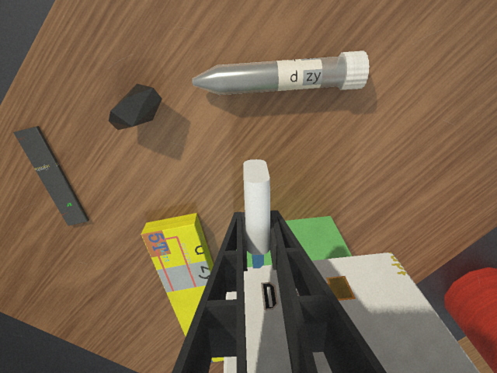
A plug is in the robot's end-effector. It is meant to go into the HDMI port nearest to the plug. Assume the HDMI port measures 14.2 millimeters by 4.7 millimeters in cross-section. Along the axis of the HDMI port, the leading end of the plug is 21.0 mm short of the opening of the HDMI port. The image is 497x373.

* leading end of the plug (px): (257, 256)
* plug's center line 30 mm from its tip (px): (256, 191)
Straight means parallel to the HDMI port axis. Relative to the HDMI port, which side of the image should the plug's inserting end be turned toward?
Right
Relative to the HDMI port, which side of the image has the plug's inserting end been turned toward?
Left
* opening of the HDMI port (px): (269, 295)
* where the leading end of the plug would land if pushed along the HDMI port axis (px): (261, 295)
